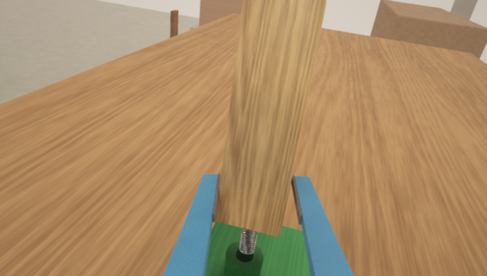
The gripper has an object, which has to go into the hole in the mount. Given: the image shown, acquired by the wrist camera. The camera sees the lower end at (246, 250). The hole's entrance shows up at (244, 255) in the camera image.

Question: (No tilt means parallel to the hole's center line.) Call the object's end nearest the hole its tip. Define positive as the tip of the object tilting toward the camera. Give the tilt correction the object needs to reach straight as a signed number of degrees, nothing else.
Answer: -11
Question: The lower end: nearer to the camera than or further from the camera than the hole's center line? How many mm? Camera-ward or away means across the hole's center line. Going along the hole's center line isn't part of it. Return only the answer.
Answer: further, 2.8 mm
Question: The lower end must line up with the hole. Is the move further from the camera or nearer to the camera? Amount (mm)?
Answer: nearer, 2.8 mm
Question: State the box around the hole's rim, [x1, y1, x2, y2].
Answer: [235, 248, 253, 262]
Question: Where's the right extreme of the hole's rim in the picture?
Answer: (253, 256)
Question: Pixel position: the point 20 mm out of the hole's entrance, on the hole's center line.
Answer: (249, 225)
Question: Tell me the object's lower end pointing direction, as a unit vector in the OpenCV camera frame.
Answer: [-0.14, 0.95, 0.29]
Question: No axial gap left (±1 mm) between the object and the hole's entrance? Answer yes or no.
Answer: yes
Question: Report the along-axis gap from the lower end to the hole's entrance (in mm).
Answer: 0.9 mm
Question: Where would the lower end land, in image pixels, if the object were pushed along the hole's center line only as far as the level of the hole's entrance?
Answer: (246, 251)
